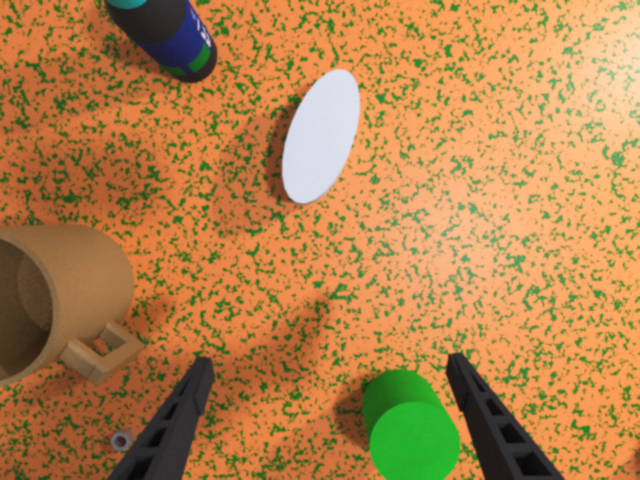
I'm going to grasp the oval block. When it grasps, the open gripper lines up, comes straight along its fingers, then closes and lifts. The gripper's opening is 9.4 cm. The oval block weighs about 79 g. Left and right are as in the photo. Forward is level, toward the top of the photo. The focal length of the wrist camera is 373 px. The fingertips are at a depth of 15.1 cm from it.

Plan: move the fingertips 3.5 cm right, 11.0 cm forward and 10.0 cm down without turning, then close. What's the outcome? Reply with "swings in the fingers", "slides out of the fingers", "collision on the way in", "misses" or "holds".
collision on the way in

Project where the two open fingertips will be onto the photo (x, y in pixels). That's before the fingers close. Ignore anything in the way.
[309, 141] and [453, 137]

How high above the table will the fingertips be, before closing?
1.7 cm

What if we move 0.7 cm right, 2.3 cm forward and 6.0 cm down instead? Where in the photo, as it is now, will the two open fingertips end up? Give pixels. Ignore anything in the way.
[258, 283] and [425, 280]

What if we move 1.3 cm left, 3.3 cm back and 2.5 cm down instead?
[203, 412] and [400, 410]

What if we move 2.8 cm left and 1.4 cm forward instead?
[144, 332] and [377, 328]

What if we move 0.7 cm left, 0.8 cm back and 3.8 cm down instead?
[222, 352] and [407, 350]

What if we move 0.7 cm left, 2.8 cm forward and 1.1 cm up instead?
[184, 304] and [438, 299]

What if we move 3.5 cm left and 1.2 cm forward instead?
[127, 335] and [359, 331]

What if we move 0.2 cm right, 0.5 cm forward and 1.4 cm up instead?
[208, 368] and [465, 364]

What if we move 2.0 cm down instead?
[226, 349] and [432, 345]
